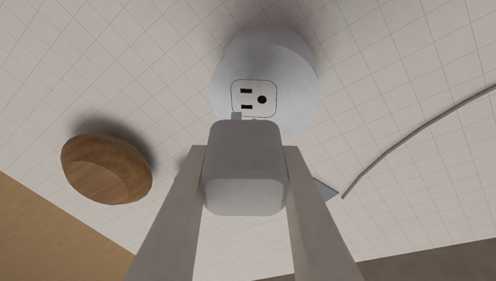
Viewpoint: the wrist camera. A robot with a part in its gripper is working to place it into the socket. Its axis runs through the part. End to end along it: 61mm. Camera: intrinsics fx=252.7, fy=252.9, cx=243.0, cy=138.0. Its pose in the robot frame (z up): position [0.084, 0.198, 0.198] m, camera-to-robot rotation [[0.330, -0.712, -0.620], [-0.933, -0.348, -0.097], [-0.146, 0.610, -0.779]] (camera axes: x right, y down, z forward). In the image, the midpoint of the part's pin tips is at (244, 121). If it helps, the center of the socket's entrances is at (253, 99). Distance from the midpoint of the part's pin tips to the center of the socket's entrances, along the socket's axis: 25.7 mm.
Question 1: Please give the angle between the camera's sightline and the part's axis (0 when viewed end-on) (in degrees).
34 degrees
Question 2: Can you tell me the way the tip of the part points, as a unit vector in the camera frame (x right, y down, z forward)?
[0.01, -0.62, 0.79]
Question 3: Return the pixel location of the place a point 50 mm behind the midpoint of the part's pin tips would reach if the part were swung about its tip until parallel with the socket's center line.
(229, 179)
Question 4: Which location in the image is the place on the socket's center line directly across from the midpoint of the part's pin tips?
(248, 119)
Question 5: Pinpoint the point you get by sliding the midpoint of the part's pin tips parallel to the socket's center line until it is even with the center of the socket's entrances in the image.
(250, 100)
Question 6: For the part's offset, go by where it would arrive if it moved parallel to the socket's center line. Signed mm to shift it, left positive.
-2 mm
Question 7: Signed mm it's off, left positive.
2 mm
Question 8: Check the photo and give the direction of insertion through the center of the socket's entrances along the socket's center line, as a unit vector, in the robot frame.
[0.00, 0.00, -1.00]
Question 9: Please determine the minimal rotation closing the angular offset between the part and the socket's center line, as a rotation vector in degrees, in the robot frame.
[-8, -3, 0]
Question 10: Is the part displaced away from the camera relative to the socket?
Yes
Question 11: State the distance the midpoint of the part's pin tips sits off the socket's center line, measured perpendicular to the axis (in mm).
3 mm
